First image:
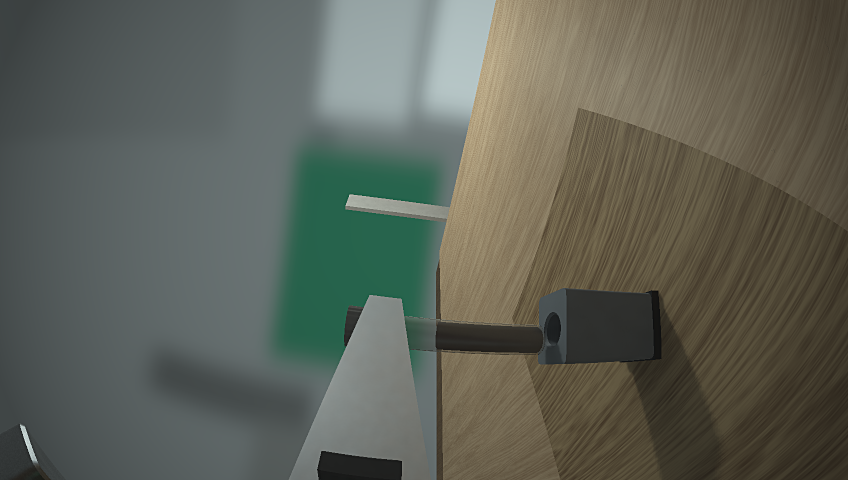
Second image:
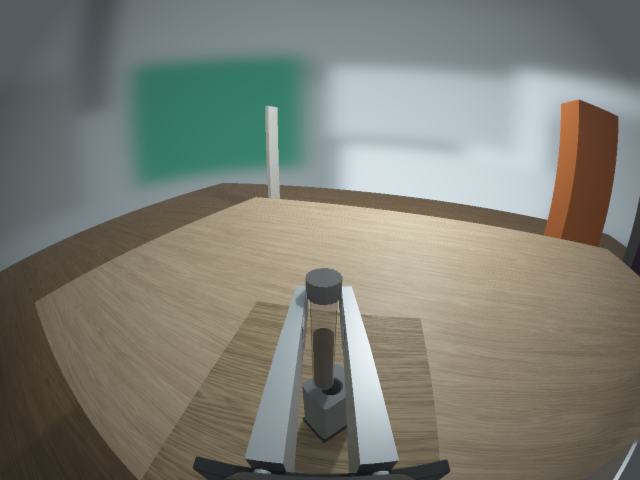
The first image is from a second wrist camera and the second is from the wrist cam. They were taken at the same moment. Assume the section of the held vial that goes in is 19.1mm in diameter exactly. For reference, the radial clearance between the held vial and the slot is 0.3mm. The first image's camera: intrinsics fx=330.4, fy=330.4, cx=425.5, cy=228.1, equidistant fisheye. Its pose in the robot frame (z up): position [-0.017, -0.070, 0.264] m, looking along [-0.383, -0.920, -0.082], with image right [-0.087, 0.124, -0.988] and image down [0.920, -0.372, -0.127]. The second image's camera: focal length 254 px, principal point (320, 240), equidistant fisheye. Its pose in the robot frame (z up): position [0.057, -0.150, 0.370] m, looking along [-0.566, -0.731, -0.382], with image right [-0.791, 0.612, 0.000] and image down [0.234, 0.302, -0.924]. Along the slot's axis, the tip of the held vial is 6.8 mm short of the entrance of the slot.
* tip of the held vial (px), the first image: (539, 340)
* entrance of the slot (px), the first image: (551, 330)
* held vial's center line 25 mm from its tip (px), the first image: (502, 339)
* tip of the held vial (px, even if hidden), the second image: (323, 382)
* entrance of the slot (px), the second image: (331, 386)
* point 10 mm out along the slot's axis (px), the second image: (331, 380)
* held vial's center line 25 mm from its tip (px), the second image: (323, 366)
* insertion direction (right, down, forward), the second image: [0.00, 0.92, 0.38]
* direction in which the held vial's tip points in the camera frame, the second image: [0.00, 0.92, 0.39]
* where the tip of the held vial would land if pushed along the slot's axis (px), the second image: (323, 386)
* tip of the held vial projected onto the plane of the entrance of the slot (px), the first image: (548, 340)

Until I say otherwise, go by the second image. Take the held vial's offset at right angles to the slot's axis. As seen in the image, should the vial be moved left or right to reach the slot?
Right

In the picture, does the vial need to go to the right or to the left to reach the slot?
It needs to go to the right.

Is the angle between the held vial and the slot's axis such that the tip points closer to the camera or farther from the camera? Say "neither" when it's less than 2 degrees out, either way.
neither

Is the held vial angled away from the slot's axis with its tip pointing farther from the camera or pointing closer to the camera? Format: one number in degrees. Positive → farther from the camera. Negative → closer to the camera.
1
